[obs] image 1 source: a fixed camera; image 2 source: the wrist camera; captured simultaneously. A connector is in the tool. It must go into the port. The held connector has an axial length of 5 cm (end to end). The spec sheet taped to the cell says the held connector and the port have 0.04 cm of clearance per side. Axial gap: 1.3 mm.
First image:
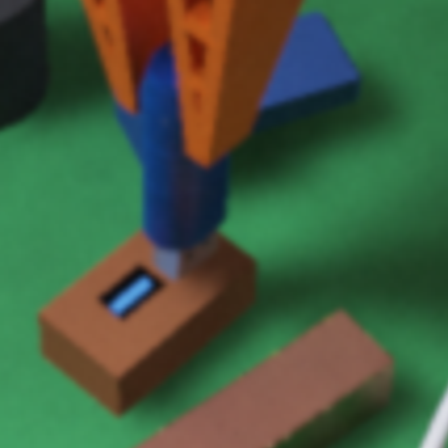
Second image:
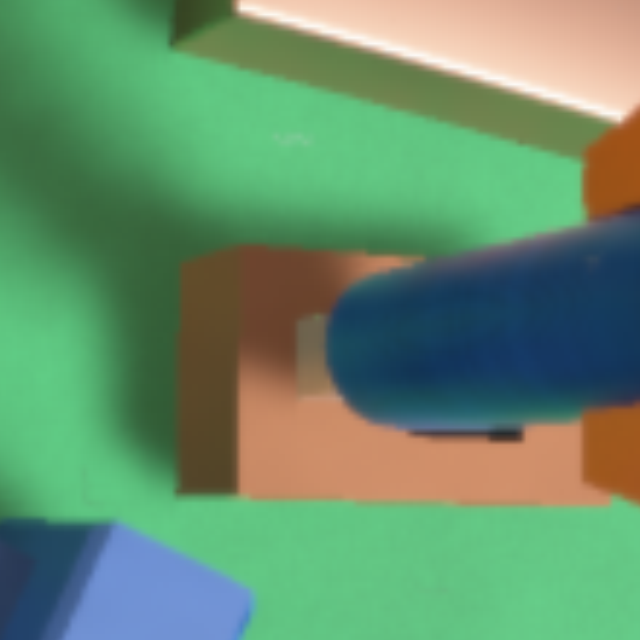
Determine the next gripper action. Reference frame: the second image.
Shift the connector 3.9 mm down in the image and 10.7 mm farther from the camera. Then slide it straight in.
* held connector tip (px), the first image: [184, 257]
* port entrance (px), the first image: [131, 291]
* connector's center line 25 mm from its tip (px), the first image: [186, 163]
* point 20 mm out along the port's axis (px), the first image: [130, 218]
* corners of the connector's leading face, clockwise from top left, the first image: [151, 264], [192, 231], [217, 250], [177, 283]
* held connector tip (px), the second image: [354, 362]
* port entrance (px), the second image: [467, 397]
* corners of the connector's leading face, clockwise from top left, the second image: [295, 319], [412, 327], [411, 404], [294, 398]
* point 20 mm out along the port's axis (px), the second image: [609, 383]
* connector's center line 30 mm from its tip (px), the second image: [569, 329]
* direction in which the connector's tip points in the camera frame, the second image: [-0.32, -0.01, 0.95]
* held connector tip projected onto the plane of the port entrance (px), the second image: [346, 363]
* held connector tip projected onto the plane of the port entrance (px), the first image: [184, 261]
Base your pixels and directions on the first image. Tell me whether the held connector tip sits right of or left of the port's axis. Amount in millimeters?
right, 9.3 mm
